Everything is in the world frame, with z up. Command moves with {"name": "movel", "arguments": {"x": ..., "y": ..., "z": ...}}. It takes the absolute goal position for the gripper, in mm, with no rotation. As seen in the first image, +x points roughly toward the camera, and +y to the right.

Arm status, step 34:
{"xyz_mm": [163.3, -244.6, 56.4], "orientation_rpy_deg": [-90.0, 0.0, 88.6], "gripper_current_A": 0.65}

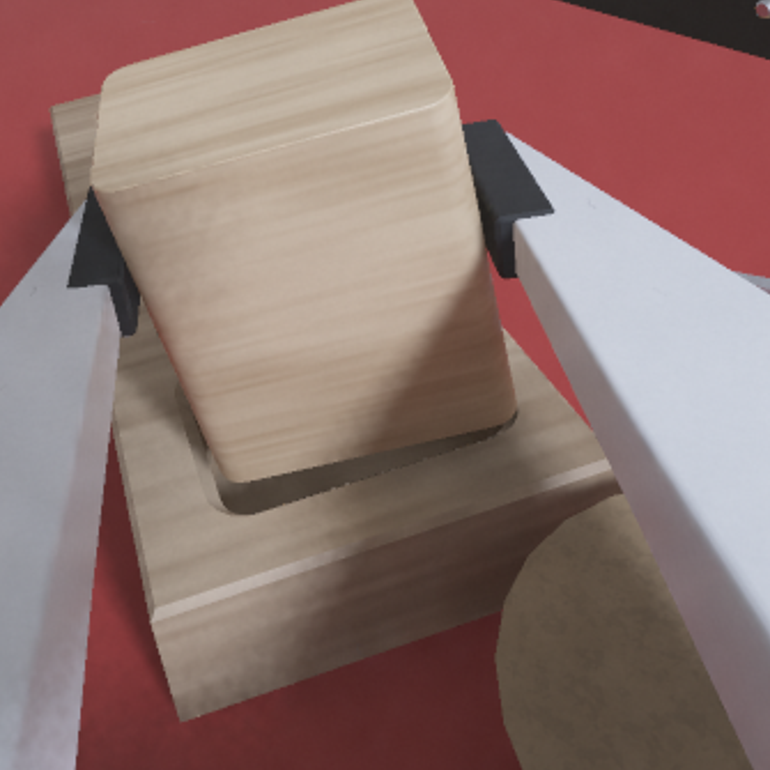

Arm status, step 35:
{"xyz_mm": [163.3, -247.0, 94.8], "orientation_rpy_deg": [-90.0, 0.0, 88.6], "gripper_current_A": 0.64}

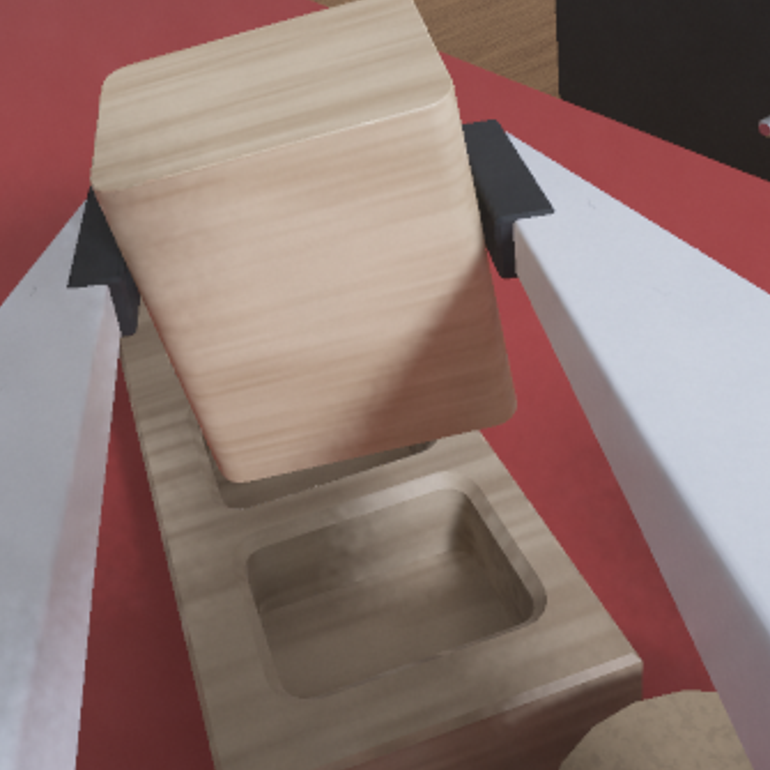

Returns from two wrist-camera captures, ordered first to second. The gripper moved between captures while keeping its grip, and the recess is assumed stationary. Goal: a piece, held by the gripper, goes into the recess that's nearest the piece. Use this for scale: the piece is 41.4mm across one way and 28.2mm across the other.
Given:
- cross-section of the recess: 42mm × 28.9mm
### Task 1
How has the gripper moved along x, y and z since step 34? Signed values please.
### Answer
[0.0, -2.4, 38.4]
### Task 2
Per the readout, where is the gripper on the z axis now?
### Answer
94.8
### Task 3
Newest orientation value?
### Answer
[-90.0, 0.0, 88.6]
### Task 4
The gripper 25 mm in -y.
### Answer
{"name": "movel", "arguments": {"x": 163.3, "y": -272.0, "z": 94.8}}
